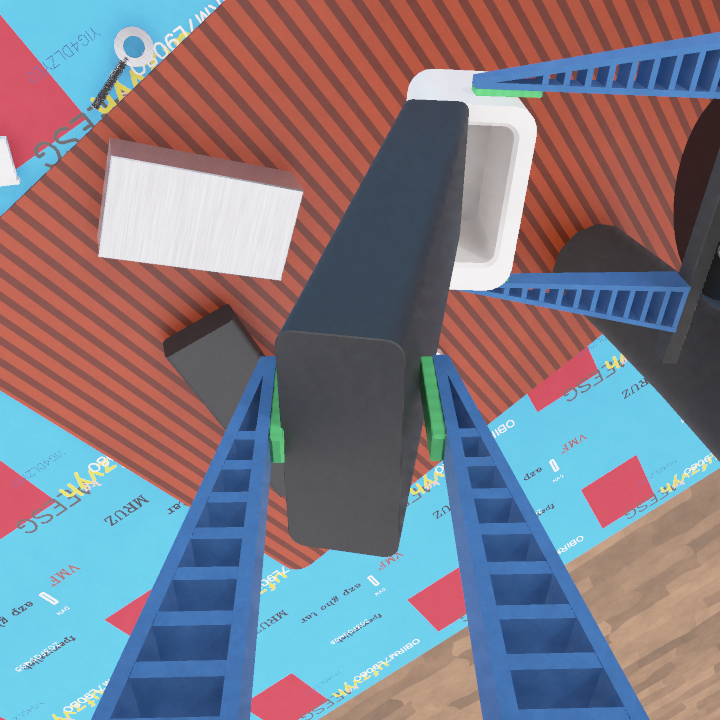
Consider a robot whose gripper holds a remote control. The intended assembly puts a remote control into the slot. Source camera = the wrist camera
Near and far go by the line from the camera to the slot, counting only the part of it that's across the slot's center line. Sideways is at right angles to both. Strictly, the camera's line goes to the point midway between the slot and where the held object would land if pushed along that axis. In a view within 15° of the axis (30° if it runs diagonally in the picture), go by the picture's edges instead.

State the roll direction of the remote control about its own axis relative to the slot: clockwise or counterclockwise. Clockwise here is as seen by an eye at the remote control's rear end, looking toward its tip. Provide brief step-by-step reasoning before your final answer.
Across its tip, its midline runs from (400, 172) to (464, 175)
Matched to the slot, that would run from (401, 170) to (464, 177)
So it's rolled about 3° counterclockwise
=> counterclockwise

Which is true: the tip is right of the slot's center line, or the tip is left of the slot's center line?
left

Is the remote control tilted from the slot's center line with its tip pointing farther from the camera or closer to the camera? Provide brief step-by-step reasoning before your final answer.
Tip at (432, 173)
50 mm back along its center line: (410, 240)
If it were straight, that would be at (454, 246)
The difference has a component of 19.1 px closer to the camera
At about 3.63 px/mm, that's 19.1 / 3.63 = 5.3 mm
Its rear end leans asin(5.3 / 50) = 6° that way, so its tip points farther from the camera
=> farther

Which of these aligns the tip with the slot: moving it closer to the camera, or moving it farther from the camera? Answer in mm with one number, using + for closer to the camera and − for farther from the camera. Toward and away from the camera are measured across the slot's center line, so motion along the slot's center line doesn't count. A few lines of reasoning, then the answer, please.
Tip at (432, 173), slot at (471, 199)
Gap along the axis ≈ 3.7 mm
Pushed straight in, it lands at (431, 169)
Its miss has a component of 42.1 px closer to the camera
Scale that way ≈ 3.01 px/mm
Offset = 42.1 / 3.01 = 14.0 mm
=> -14.0

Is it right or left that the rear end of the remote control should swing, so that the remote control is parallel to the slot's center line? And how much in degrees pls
right, 11°

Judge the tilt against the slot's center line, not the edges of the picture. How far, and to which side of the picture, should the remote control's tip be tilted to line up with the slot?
11° to the left

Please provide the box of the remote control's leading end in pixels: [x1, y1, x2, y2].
[399, 98, 469, 242]

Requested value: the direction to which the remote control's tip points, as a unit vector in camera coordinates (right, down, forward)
[0.19, -0.53, 0.83]

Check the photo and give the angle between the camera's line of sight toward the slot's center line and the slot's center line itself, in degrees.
24°

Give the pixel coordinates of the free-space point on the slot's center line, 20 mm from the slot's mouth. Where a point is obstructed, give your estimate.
(481, 225)

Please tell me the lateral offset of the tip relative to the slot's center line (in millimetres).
16.4 mm
